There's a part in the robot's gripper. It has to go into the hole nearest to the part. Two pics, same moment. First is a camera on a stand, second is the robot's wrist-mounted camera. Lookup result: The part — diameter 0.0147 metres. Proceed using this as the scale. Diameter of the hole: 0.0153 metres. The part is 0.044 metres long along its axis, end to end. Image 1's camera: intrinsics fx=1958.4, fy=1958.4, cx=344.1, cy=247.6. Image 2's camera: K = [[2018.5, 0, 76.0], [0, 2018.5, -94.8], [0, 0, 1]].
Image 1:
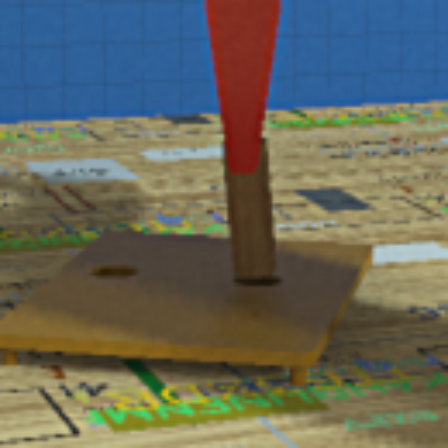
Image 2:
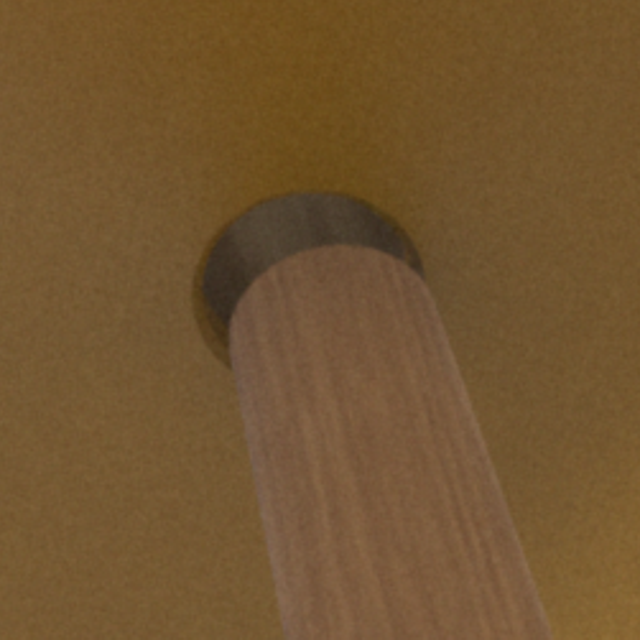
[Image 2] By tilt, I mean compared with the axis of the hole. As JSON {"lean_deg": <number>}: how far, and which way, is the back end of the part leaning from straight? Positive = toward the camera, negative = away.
{"lean_deg": -5}
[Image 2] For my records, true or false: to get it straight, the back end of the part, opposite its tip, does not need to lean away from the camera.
True
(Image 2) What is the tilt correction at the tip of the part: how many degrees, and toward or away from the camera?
5° away from the camera
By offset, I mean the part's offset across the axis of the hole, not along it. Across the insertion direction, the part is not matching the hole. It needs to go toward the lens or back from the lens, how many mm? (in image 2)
Toward the lens, 1.4 mm.
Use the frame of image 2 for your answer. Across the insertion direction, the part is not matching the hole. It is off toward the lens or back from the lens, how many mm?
Back from the lens, 1.4 mm.
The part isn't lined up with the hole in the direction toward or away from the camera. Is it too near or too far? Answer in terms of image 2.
Too far
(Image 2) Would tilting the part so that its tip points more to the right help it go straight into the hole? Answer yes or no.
yes
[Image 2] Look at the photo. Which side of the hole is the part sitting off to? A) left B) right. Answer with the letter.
B
